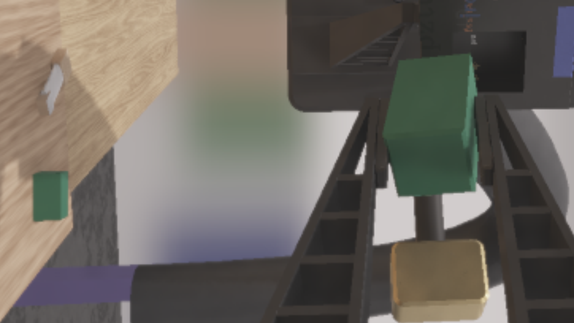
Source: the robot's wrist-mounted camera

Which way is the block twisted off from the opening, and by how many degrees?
Counterclockwise, 8°
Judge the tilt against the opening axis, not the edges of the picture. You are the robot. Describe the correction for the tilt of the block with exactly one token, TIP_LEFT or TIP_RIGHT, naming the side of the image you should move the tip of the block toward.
TIP_LEFT
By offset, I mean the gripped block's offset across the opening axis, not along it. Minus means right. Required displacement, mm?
-11.1 mm
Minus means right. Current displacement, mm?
11.1 mm
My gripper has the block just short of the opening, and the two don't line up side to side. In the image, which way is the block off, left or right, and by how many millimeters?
Left, 11.1 mm
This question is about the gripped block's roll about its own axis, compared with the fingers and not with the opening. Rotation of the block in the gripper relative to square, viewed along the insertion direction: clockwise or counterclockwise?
Counterclockwise
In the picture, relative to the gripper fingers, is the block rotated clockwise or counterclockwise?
It's rotated counterclockwise.
